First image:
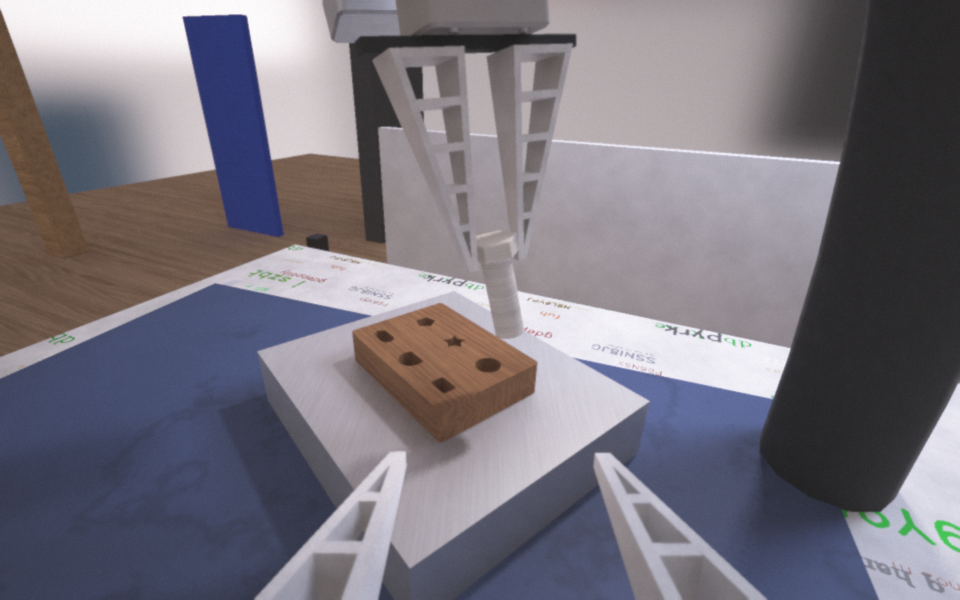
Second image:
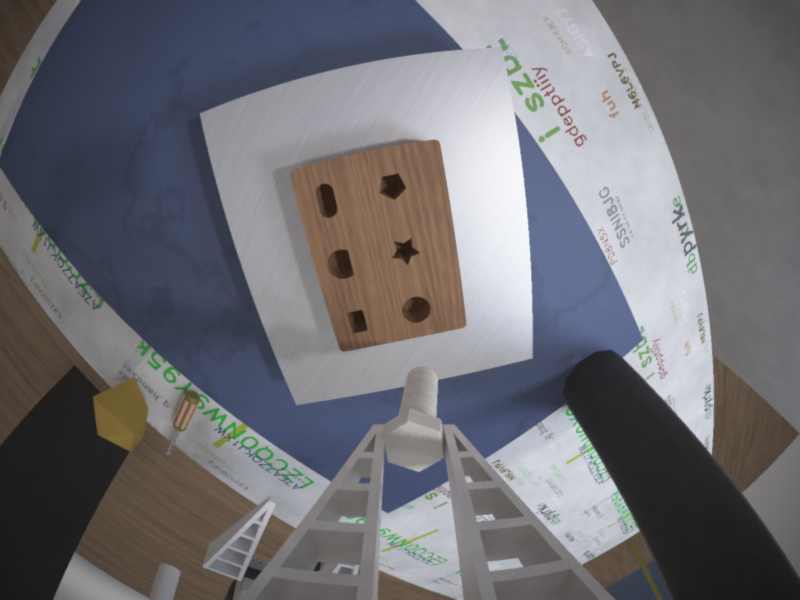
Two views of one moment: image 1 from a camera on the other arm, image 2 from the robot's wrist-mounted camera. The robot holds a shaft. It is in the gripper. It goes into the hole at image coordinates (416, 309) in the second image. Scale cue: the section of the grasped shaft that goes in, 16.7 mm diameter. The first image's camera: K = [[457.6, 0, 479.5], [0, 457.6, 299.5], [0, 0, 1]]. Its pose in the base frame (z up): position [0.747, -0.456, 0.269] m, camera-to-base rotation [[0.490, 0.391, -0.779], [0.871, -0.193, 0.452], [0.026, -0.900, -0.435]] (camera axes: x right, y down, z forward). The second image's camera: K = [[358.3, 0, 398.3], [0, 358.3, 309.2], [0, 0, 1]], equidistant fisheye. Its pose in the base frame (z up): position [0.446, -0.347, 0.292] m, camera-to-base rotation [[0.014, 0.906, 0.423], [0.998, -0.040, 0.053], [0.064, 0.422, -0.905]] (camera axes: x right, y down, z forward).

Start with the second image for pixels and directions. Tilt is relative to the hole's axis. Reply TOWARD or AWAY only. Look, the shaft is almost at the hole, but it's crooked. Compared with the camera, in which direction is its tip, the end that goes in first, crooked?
AWAY

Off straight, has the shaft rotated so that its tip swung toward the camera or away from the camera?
Away from the camera
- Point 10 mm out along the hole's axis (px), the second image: [418, 317]
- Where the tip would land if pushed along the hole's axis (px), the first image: [506, 385]
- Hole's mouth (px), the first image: [487, 365]
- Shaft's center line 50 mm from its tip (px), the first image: [494, 249]
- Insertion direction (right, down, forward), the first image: [-0.03, 0.90, 0.44]

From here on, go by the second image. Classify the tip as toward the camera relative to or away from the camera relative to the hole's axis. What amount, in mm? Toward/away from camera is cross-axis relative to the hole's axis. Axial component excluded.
Away, 23.1 mm

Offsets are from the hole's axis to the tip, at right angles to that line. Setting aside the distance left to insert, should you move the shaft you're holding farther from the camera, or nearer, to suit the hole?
Nearer
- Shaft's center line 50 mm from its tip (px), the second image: [414, 439]
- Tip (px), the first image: [509, 331]
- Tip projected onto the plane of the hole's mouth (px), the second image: [414, 344]
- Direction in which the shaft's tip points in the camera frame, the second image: [0.12, -0.30, 0.95]
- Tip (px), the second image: [422, 380]

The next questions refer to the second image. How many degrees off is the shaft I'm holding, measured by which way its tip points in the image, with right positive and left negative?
9°

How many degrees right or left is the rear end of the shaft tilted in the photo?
9° left.
